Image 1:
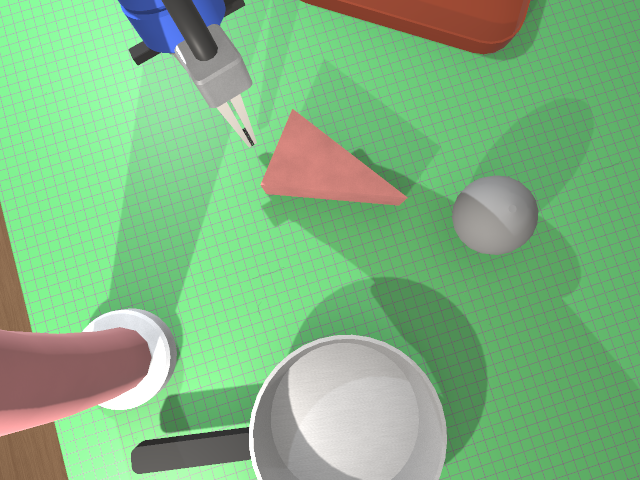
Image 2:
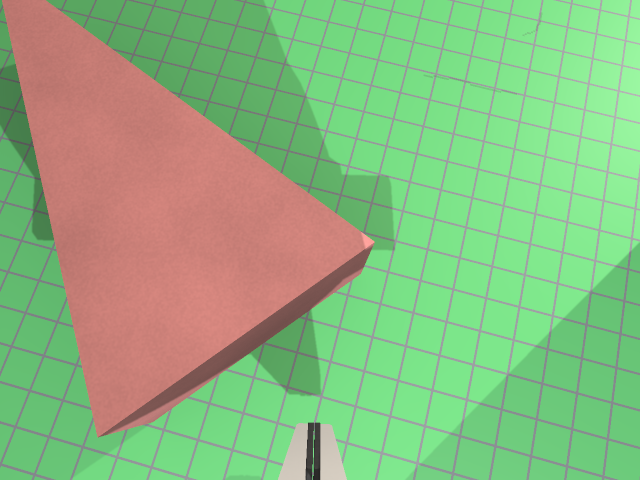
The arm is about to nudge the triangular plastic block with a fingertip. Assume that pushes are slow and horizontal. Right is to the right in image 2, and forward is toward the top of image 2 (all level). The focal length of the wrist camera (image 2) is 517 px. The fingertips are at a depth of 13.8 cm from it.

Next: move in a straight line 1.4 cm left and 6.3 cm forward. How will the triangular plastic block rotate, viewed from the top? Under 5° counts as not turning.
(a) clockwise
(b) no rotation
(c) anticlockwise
c
